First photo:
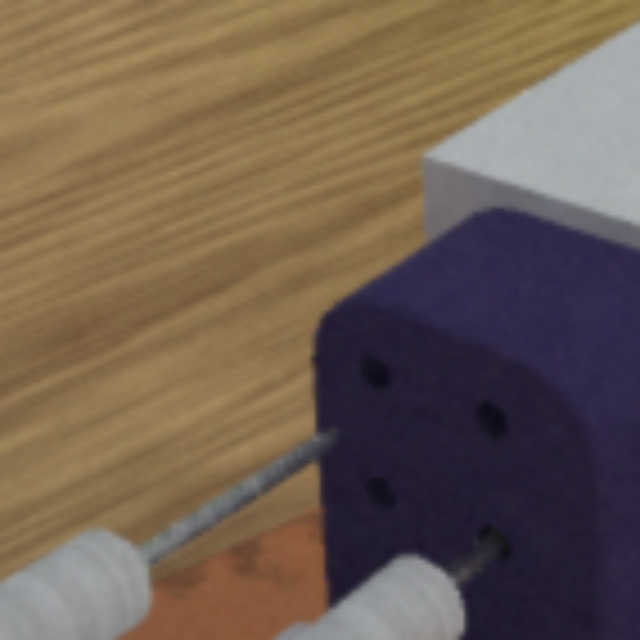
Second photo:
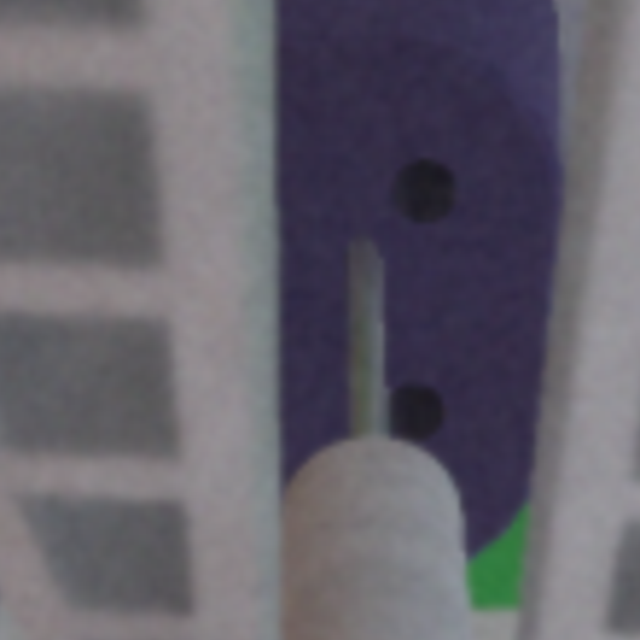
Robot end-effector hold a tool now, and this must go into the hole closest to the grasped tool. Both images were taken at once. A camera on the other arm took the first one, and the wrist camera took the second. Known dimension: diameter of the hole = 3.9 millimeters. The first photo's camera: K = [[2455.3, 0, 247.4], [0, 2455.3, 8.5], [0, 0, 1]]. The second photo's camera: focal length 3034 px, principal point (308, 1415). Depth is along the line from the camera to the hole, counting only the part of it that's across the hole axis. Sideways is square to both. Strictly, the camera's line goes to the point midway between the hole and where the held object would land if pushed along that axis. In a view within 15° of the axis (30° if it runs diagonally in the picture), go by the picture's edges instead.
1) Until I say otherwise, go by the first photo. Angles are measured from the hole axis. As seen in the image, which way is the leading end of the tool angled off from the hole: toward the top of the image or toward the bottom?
bottom

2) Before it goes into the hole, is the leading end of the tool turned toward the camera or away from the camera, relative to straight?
away

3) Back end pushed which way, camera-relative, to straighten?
Away from the camera.

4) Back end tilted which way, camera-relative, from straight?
Toward the camera.

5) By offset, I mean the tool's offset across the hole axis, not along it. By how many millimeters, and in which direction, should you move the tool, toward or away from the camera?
2.5 mm toward the camera

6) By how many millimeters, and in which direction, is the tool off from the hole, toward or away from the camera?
2.5 mm away from the camera

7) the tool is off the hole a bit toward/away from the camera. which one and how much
away, 2.5 mm

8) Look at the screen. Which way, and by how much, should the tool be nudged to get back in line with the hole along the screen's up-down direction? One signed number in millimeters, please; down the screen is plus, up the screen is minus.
-2.7 mm
